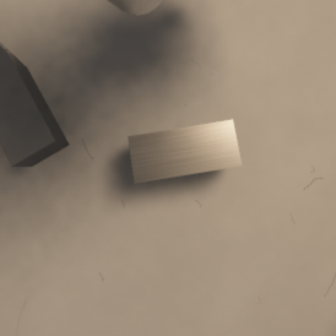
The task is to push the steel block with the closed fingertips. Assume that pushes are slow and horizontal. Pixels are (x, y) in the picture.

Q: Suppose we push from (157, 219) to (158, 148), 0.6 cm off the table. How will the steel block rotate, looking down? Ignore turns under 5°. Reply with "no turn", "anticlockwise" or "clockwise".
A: clockwise
